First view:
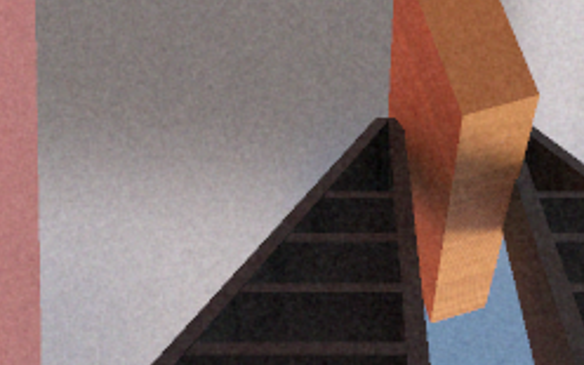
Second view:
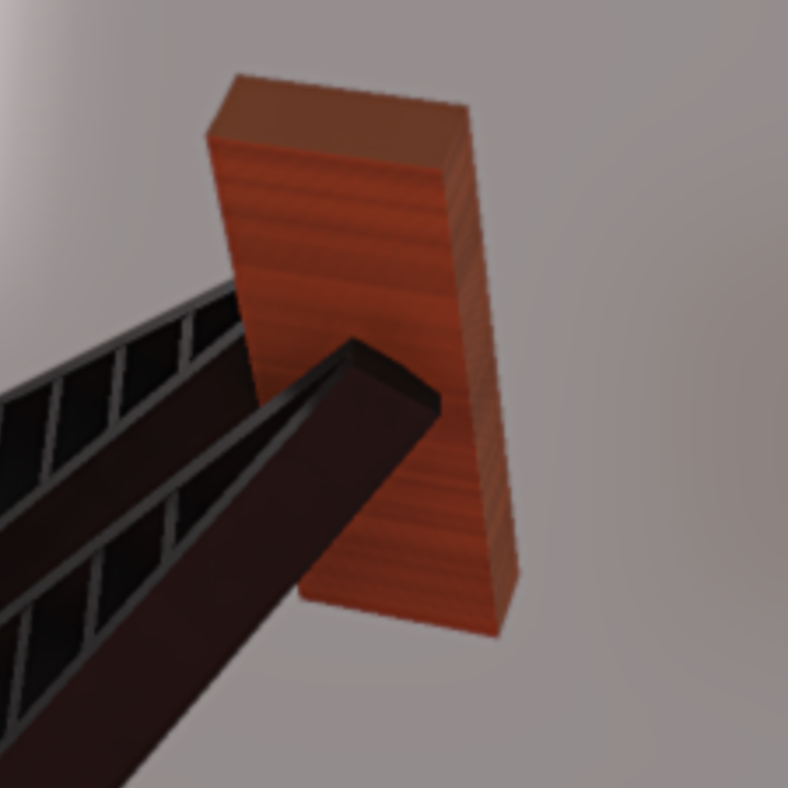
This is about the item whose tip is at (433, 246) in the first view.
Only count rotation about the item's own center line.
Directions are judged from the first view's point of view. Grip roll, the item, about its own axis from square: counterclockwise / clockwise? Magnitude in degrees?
17° counterclockwise
